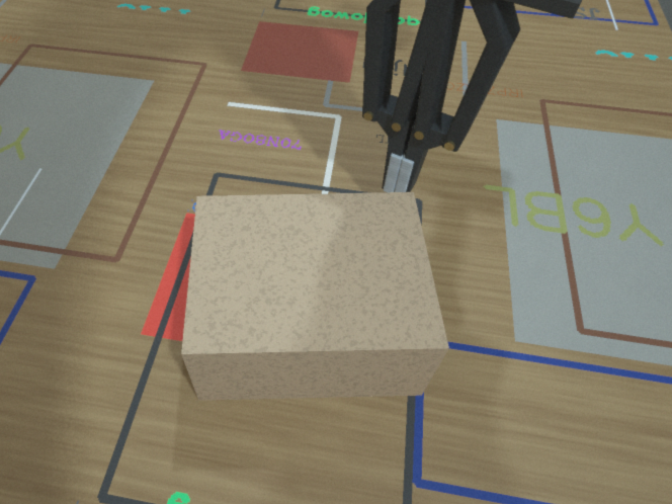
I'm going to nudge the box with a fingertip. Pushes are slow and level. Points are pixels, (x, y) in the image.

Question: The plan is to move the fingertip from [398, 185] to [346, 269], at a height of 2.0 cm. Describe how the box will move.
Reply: It slides, and turns clockwise by about 20° (seen from above).
